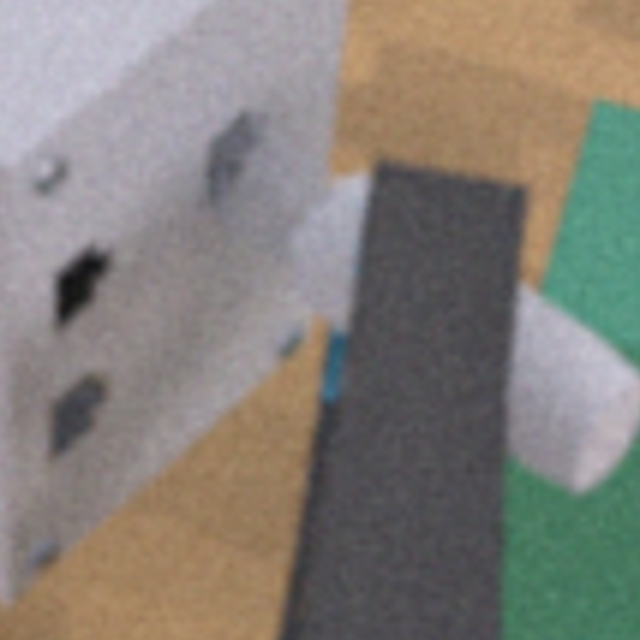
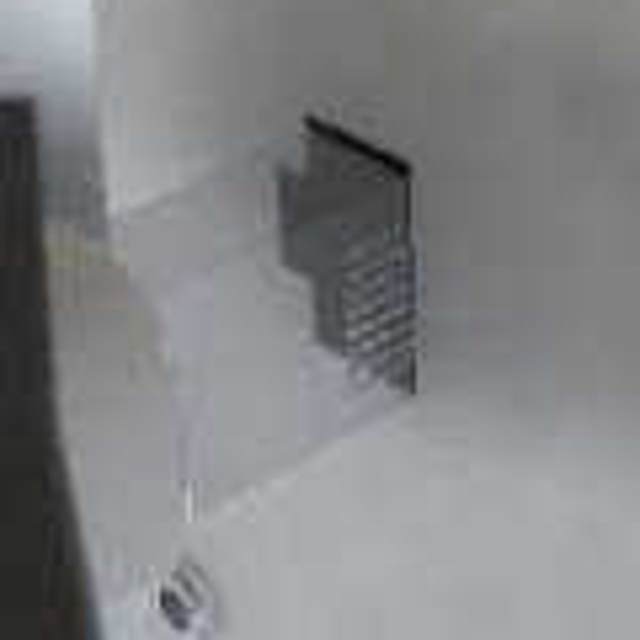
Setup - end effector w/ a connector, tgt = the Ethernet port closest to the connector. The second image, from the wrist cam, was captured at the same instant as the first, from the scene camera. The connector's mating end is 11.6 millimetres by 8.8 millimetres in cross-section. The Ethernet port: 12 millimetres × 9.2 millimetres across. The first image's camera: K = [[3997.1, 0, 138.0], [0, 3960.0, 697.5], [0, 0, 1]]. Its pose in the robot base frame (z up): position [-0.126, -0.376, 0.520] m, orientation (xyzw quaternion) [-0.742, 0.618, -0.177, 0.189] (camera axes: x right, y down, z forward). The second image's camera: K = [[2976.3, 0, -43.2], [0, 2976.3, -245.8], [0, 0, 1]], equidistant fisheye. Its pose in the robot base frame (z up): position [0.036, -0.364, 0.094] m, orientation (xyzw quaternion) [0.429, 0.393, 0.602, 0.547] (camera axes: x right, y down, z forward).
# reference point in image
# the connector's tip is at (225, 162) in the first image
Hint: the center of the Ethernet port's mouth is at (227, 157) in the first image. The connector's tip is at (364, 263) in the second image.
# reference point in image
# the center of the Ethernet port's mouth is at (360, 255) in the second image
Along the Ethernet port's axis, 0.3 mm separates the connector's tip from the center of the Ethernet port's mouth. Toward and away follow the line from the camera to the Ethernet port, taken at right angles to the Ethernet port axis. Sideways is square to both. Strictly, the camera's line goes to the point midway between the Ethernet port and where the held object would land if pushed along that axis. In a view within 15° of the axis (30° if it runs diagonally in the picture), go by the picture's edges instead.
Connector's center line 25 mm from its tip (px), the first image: (393, 282)
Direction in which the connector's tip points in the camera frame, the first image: [-0.74, -0.58, 0.35]
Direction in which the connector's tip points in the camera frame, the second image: [0.82, -0.28, 0.50]
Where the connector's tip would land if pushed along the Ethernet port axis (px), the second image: (370, 260)
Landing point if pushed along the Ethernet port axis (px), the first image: (223, 161)
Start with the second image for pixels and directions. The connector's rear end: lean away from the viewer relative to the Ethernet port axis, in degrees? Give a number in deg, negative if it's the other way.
1
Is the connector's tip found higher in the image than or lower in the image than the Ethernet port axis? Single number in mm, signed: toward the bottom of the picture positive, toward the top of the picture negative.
0
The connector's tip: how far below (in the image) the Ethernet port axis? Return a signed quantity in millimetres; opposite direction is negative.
0
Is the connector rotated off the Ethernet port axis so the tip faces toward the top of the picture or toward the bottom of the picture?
Up
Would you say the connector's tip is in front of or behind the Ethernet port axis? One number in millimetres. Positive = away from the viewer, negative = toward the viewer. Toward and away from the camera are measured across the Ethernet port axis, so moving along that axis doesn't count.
-1
